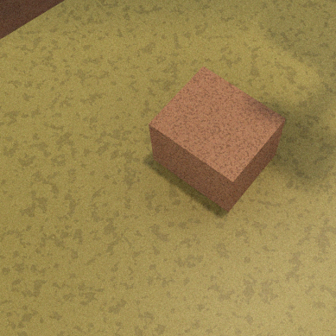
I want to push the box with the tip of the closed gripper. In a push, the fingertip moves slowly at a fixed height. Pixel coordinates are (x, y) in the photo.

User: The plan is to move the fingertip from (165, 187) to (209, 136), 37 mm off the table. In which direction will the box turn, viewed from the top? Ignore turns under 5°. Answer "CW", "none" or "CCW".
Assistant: none
